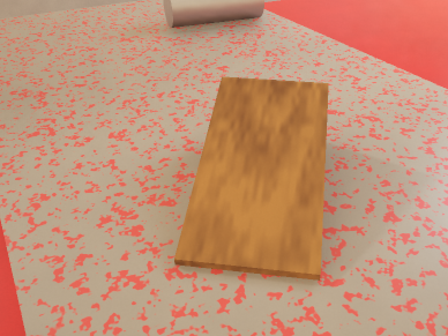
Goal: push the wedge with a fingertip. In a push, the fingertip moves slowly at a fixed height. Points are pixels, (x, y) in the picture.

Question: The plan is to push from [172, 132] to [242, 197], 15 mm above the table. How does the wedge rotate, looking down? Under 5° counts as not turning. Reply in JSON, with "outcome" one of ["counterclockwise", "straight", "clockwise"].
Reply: {"outcome": "counterclockwise"}
